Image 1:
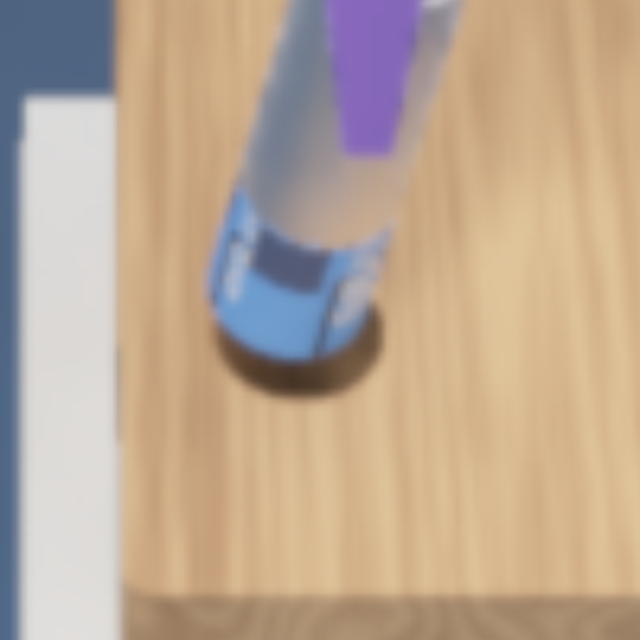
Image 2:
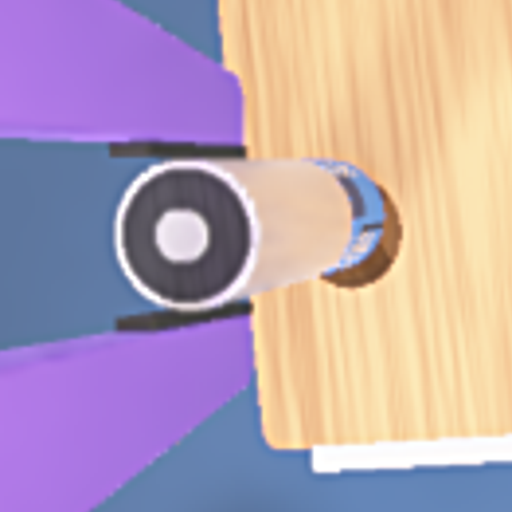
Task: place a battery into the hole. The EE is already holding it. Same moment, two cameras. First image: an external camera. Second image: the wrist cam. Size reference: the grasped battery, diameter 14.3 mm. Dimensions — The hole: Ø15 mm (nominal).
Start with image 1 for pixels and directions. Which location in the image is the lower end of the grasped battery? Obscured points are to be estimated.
(286, 294)
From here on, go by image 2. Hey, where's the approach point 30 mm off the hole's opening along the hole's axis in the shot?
(237, 240)
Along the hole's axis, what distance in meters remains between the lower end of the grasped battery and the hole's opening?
0.002 m
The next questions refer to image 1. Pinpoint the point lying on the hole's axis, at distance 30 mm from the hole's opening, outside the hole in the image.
(308, 112)
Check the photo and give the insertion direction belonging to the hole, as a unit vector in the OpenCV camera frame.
[0.00, 0.72, 0.70]
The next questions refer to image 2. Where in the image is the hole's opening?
(349, 232)
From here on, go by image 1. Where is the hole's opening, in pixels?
(300, 333)
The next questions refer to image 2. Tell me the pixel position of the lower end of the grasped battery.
(331, 215)
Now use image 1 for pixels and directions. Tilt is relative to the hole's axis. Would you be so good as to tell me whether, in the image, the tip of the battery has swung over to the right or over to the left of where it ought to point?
It has swung 9° over to the left.
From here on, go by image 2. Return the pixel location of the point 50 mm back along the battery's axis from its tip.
(185, 235)
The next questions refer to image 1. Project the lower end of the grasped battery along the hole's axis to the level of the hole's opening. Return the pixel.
(285, 311)
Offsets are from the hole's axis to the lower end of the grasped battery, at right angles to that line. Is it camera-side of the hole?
No.
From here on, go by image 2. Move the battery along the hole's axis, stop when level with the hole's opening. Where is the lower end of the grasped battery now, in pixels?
(339, 214)
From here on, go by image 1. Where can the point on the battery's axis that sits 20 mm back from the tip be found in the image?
(328, 156)
